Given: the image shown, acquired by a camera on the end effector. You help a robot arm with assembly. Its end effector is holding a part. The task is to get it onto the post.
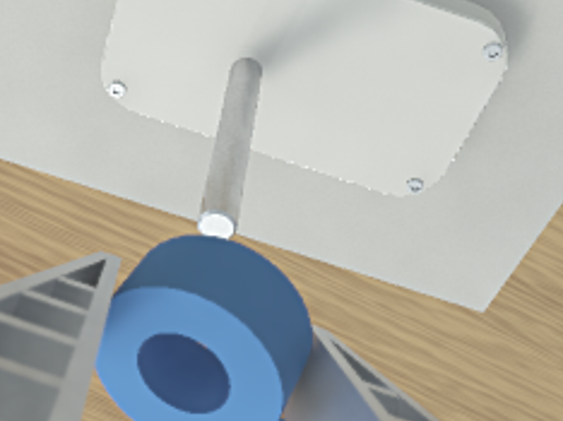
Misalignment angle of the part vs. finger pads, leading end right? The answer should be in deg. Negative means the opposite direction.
15
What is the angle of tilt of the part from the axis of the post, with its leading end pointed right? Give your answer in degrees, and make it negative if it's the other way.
16
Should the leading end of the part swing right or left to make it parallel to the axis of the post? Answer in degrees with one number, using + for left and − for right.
16
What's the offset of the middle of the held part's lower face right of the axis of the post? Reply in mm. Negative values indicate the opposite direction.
3.0
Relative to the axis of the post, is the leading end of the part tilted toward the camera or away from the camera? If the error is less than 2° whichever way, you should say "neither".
Away
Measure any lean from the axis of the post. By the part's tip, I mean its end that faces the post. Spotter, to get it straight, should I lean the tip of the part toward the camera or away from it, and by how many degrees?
Toward the camera, 4°
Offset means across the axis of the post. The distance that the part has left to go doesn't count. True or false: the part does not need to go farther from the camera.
False
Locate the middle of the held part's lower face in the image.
(219, 316)
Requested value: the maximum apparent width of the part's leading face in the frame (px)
194
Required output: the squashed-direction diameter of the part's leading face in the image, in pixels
141
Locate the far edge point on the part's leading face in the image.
(205, 383)
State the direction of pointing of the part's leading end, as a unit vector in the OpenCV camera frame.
[0.40, -0.51, 0.76]
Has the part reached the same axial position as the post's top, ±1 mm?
No
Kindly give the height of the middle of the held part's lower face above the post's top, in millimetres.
41.9
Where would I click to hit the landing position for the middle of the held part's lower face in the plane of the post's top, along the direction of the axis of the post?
(248, 146)
